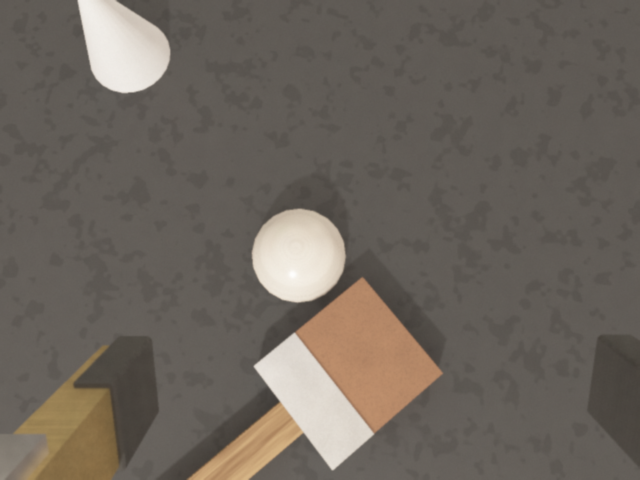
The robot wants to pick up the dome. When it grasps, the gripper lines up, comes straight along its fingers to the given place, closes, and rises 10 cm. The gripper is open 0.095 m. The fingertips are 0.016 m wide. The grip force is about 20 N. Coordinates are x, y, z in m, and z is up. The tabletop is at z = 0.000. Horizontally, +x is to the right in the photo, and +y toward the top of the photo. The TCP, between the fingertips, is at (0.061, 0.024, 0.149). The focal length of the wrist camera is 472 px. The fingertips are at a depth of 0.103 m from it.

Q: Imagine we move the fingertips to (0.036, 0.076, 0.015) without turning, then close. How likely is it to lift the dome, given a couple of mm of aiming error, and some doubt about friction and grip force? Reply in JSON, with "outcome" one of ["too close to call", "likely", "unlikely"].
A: {"outcome": "too close to call"}

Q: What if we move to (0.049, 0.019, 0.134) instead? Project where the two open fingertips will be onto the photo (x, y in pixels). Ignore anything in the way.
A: (128, 390) and (512, 389)

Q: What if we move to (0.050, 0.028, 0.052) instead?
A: (212, 346) and (437, 345)
